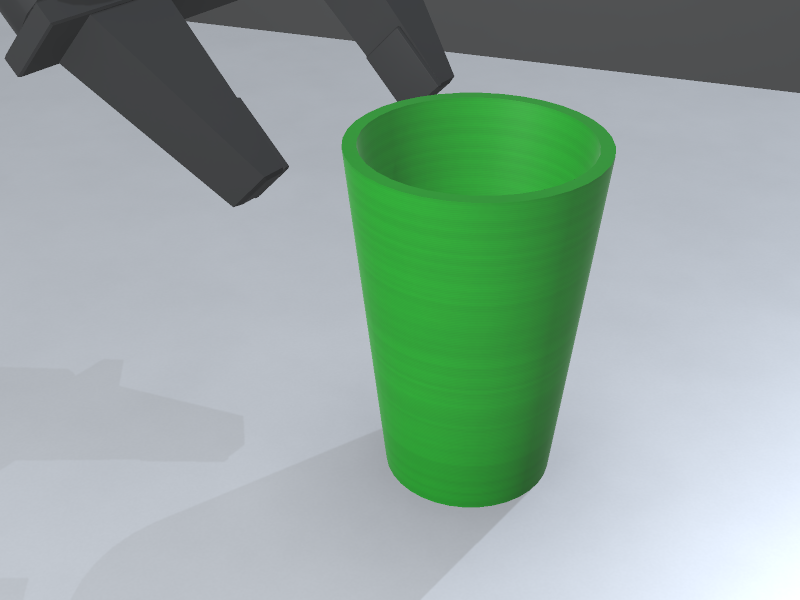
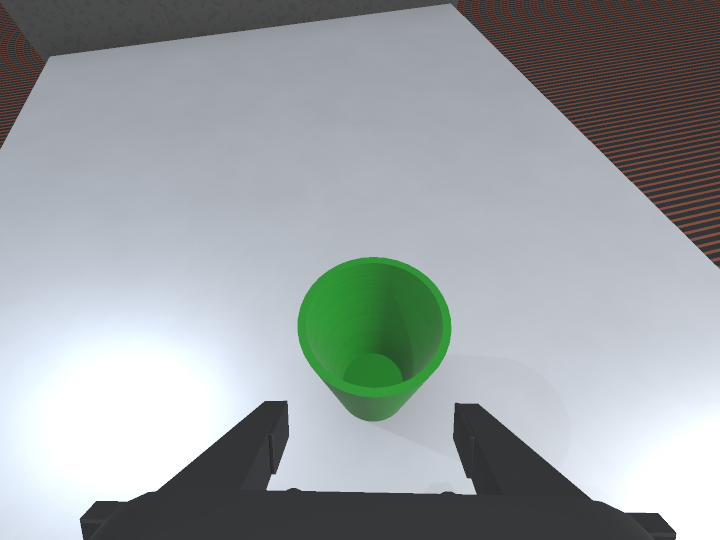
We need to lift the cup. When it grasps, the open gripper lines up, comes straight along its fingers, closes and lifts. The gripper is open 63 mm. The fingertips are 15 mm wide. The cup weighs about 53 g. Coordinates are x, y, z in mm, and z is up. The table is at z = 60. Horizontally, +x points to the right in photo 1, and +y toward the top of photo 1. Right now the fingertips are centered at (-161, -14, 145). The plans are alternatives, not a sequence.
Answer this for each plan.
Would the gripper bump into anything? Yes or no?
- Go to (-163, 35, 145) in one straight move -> No
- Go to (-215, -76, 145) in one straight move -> No
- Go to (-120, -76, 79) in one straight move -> Yes
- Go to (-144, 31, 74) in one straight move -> No
